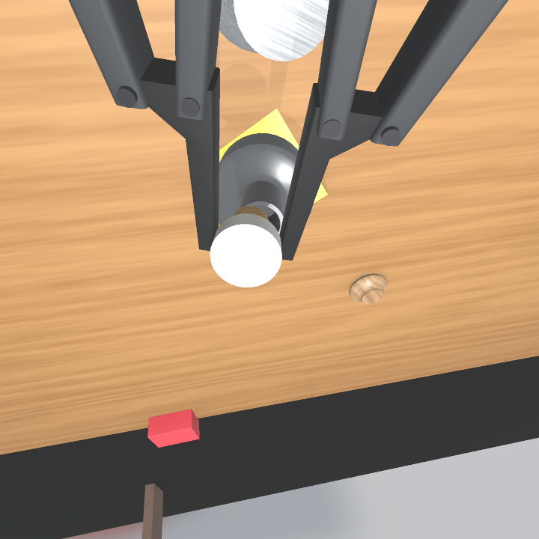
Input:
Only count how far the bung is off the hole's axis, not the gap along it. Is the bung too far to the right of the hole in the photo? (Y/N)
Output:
N

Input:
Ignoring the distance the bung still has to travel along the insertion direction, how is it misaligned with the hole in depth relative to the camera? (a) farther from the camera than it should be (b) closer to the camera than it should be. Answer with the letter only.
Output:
b

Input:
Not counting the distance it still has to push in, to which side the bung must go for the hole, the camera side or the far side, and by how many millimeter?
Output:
To the far side, 4.2 mm.

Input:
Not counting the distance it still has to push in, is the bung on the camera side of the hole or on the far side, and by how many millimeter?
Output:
On the camera side, 4.2 mm.
